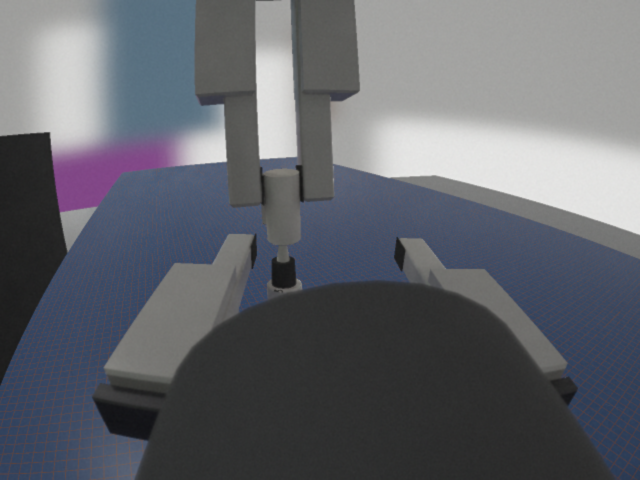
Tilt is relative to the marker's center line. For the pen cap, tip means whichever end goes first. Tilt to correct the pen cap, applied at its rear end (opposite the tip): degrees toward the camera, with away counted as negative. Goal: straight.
-5°

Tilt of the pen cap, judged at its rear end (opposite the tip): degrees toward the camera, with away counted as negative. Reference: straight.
5°

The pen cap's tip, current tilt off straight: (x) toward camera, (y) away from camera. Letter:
y

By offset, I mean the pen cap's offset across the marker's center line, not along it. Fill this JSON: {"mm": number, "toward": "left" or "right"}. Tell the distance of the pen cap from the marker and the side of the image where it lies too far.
{"mm": 0.7, "toward": "right"}

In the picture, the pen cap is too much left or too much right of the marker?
Too much right

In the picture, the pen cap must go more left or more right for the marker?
More left
